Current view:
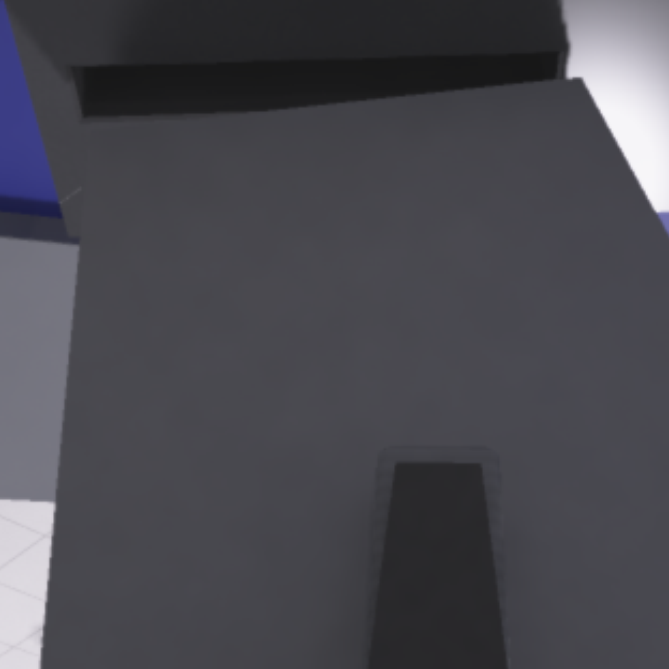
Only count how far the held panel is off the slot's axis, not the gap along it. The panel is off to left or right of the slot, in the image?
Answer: Right
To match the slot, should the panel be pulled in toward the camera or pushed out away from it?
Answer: Pulled in
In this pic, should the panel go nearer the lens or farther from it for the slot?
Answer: Nearer
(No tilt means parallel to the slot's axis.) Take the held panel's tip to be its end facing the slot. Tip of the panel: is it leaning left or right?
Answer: Left.
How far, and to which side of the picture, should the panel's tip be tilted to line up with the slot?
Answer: 6° to the right
